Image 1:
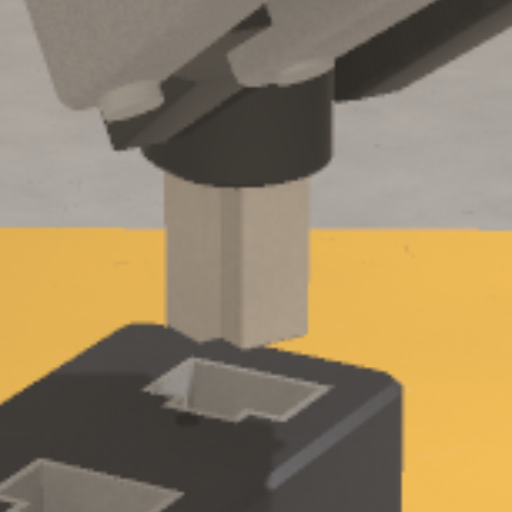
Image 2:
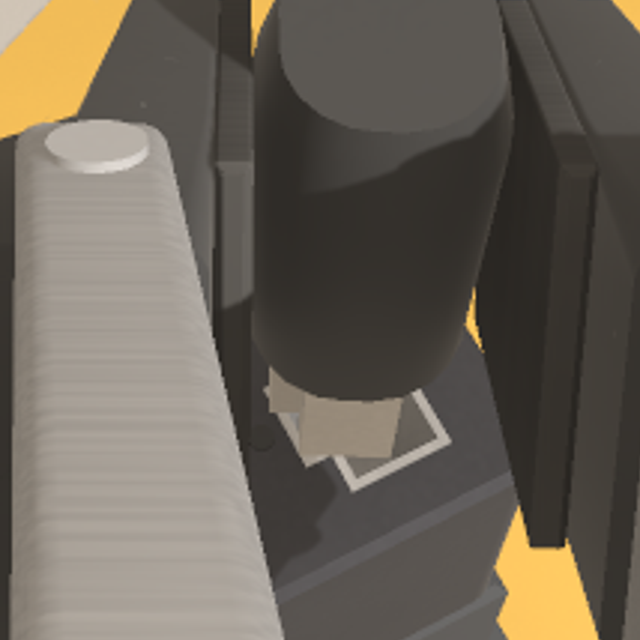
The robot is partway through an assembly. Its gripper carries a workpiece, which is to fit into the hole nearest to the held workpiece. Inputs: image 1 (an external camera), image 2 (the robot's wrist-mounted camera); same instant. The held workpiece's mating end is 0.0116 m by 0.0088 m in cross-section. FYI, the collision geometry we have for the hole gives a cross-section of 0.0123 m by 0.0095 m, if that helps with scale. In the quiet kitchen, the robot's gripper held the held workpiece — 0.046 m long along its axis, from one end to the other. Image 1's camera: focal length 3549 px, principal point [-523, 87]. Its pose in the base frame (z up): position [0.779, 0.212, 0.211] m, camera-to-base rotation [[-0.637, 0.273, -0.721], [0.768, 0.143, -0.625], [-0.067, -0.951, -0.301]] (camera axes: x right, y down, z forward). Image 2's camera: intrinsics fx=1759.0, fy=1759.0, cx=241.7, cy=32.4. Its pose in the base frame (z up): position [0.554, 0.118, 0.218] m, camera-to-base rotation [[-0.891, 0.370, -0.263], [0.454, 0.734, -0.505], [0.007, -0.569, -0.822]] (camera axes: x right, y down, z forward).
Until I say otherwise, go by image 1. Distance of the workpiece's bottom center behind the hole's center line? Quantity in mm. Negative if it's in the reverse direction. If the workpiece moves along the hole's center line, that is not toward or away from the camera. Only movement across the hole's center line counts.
-3

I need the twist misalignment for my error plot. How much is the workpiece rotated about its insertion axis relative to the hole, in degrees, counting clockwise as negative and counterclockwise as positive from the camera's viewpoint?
-27°

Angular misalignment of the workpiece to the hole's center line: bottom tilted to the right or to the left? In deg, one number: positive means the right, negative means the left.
0

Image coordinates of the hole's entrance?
[236, 388]

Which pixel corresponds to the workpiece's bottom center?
[236, 322]

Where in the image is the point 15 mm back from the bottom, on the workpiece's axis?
[235, 158]

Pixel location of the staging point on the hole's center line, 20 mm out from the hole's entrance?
[235, 173]

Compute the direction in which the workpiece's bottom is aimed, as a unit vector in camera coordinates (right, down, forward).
[0.07, 0.95, 0.30]

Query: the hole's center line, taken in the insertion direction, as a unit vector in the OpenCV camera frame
[0.07, 0.95, 0.30]

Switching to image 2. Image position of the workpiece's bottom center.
[342, 383]

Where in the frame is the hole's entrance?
[358, 391]

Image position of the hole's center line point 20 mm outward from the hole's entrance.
[376, 276]

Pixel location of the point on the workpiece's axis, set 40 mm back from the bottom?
[381, 93]

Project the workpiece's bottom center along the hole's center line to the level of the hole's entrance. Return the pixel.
[337, 421]

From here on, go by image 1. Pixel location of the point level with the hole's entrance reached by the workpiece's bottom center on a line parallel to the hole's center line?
[236, 402]

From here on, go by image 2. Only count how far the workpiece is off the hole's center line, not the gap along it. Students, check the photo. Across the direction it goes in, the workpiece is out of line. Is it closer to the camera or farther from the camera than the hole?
Closer
